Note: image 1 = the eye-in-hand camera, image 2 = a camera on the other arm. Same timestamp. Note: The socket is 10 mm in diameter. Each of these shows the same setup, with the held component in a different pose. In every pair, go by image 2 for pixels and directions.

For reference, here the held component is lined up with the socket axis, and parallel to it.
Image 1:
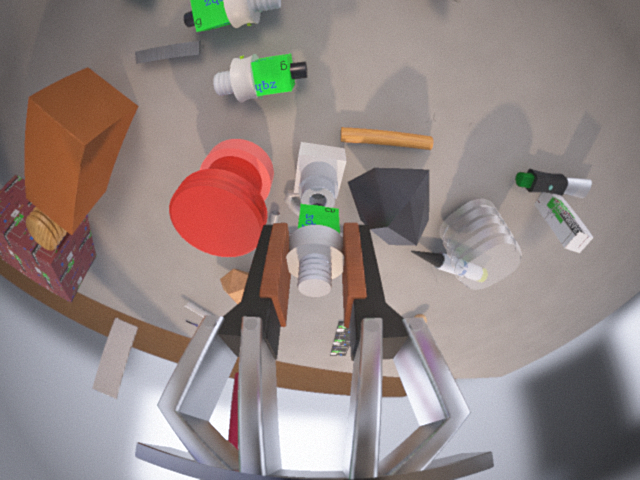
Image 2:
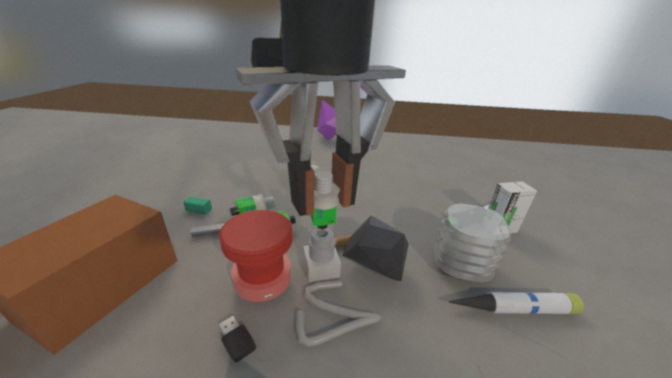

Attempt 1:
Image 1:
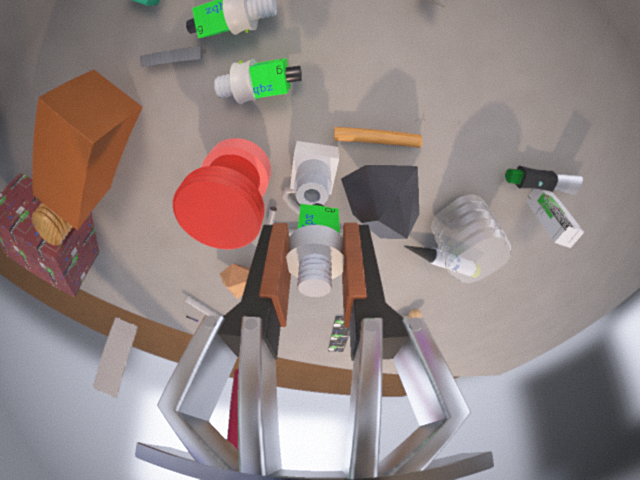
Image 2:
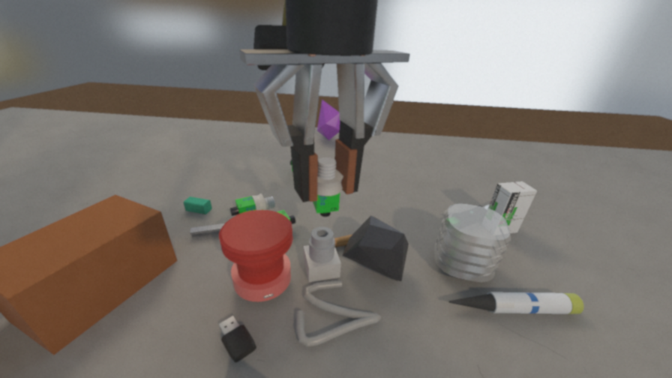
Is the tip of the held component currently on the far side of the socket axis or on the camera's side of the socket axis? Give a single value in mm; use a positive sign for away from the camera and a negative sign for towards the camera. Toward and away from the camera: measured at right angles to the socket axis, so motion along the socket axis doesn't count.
4.9

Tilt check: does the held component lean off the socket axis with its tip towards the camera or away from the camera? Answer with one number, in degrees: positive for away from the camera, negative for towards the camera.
0

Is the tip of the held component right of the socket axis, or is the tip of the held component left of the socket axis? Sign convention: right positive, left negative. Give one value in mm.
2.3

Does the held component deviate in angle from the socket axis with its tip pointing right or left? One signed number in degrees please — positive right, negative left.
0

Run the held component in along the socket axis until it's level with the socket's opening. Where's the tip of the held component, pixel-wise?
[324, 229]

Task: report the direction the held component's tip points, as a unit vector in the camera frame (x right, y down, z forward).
[-0.04, 0.85, 0.52]
